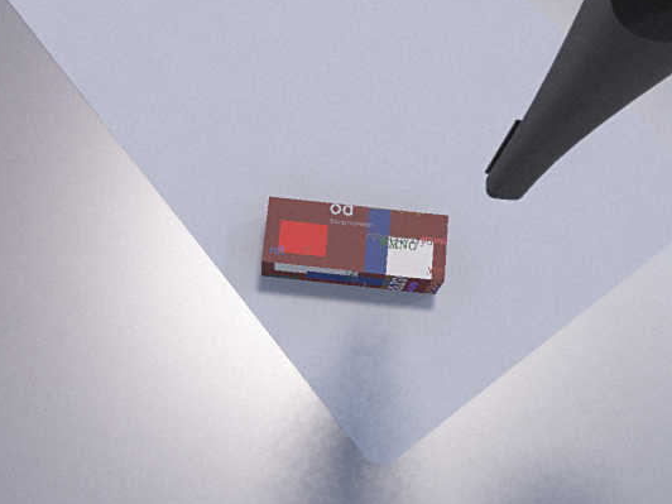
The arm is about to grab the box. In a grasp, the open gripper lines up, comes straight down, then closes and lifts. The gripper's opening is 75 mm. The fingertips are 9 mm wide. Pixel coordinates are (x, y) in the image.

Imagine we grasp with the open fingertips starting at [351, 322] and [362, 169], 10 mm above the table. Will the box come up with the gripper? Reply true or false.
true
